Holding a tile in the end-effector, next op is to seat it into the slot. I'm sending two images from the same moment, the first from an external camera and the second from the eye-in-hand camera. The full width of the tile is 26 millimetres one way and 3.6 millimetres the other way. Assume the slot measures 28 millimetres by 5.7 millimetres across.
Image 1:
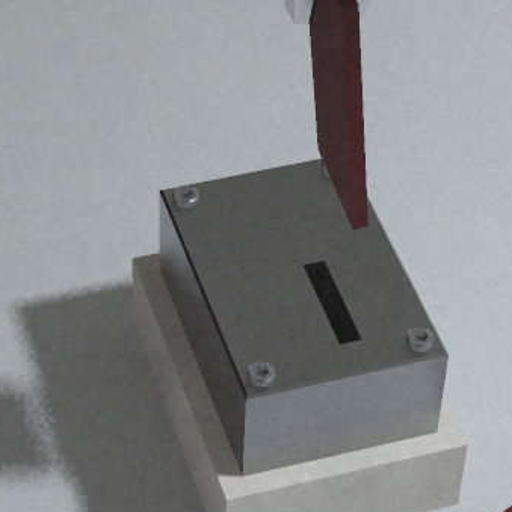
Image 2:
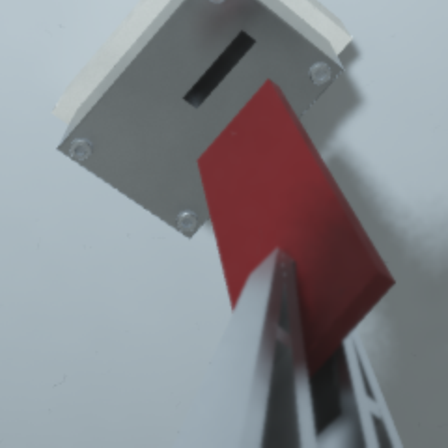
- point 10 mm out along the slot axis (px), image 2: x=219, y=82
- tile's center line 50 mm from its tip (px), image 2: x=290, y=255
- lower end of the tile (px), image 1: x=342, y=187
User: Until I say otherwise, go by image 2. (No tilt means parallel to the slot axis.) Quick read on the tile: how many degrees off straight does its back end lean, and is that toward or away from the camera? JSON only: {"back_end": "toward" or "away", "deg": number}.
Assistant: {"back_end": "away", "deg": 2}
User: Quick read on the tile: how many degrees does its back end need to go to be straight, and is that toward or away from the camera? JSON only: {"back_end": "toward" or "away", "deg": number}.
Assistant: {"back_end": "toward", "deg": 2}
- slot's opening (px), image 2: x=219, y=69
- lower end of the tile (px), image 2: x=238, y=123
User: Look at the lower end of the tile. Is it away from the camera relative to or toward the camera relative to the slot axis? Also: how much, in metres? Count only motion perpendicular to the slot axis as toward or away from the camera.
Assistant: toward, 0.002 m
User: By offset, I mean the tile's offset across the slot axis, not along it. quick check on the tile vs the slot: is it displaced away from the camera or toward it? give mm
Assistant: toward the camera, 2 mm
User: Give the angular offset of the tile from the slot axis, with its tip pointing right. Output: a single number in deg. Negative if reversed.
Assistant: -8
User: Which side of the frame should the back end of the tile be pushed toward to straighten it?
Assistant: Left
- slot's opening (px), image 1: x=331, y=301
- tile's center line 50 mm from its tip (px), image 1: x=333, y=33
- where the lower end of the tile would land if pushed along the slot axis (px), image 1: x=331, y=316
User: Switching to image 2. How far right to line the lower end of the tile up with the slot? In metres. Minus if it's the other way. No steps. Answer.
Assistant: -0.004
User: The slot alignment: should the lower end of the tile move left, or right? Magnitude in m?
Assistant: left, 0.004 m
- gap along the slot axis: 0.043 m
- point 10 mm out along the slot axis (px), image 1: x=334, y=273
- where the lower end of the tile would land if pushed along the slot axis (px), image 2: x=234, y=61
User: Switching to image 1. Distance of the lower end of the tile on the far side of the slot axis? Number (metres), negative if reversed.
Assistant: -0.005
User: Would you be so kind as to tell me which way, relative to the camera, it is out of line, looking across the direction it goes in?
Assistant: Toward the camera
